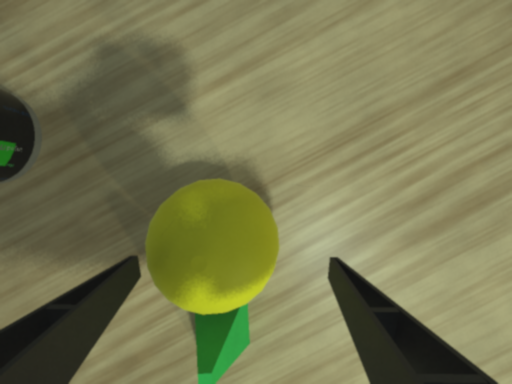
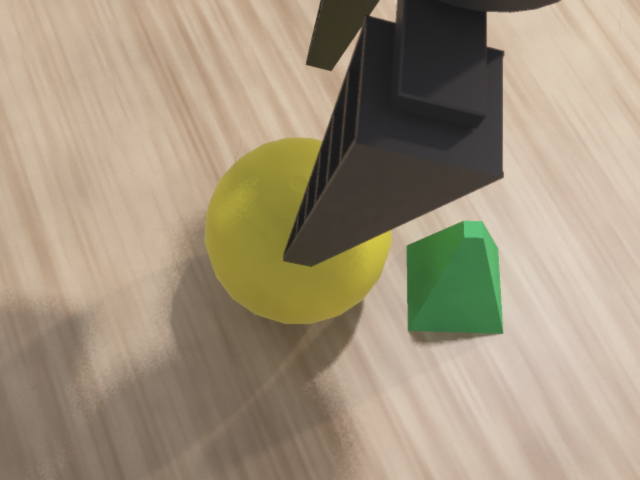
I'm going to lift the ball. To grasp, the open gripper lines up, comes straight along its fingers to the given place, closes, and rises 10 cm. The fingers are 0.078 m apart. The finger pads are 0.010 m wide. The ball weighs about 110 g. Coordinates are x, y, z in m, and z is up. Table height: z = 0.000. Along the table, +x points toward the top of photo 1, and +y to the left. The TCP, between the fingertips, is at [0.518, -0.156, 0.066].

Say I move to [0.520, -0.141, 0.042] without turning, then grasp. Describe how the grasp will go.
It's held firmly, and lifts cleanly.
